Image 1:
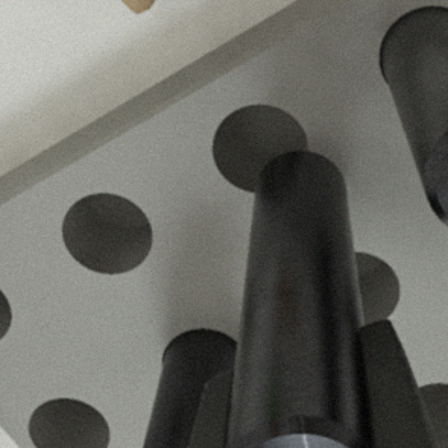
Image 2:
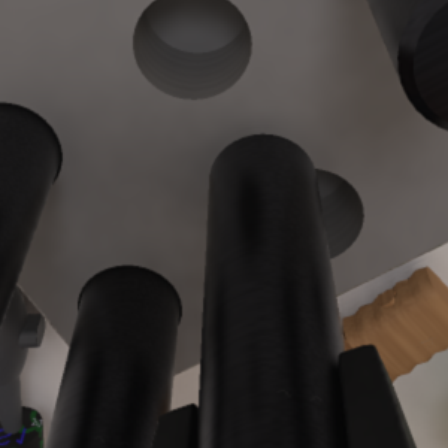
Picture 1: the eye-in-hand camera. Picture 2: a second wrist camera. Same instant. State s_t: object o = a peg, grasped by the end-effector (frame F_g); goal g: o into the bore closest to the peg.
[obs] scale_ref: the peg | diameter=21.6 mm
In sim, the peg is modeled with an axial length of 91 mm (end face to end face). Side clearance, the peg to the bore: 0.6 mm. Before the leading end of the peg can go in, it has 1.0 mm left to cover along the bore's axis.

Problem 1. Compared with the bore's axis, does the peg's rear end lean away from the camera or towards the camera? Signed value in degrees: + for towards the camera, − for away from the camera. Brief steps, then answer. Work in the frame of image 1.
Tip at (300, 189)
50 mm back along its center line: (301, 311)
If it were straight, that would be at (301, 311)
The difference has a component of 0.0 px towards the camera
At about 4.78 px/mm, that's 0.0 / 4.78 = 0.0 mm
Its rear end leans asin(0.0 / 50) = 0° that way
Answer: 0
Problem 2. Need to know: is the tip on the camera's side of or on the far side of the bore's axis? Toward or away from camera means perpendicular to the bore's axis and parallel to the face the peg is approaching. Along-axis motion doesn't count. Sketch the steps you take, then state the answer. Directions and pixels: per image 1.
Image 1: tip at (300, 189), bore at (260, 149)
Image 2: tip at (262, 178), bore at (308, 217)
Let g be the gap along the axis, d the offset away from image 1's camera, and s the offset to the right in image 1
s ≈ 10.0 mm
In image 1 it looks 8.3 mm out along the axis: 0.39 g + 0.92 d - 0.06 s = 8.3
In image 2 it looks -8.9 mm out along the axis: 0.53 g - 0.84 d - 0.16 s = -8.9
Solving: g = 0.9 mm, d = 9.3 mm
Answer: far side
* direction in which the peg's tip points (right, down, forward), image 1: [0.06, -0.33, 0.94]
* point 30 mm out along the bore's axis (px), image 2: (320, 306)
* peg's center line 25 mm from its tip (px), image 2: (266, 247)
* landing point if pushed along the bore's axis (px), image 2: (262, 175)
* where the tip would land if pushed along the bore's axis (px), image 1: (300, 188)
